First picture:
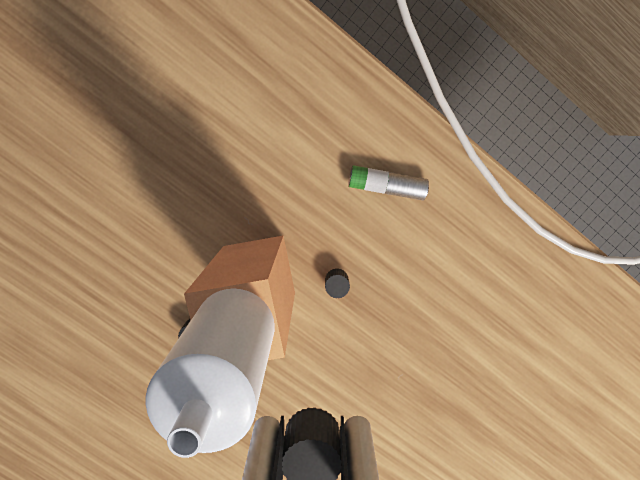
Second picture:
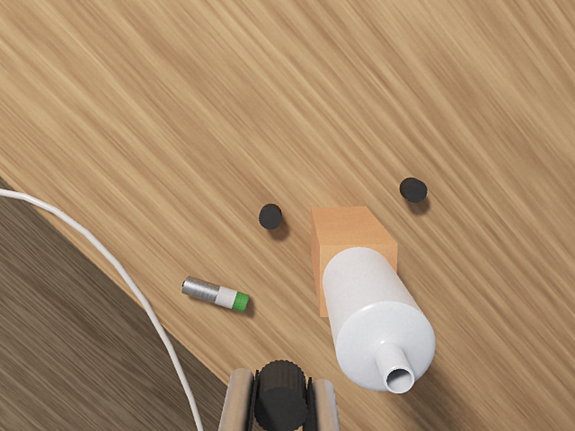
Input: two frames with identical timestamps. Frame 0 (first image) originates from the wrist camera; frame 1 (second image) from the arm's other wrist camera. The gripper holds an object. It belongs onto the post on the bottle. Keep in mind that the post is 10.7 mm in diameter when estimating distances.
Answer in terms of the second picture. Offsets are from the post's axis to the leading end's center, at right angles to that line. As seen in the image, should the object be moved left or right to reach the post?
Right
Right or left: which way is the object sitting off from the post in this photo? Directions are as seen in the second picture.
left
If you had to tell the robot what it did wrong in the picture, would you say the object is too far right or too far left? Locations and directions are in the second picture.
I'd say it's too far left.
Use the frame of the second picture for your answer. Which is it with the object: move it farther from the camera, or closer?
Move it farther from the camera, 8.8 mm.
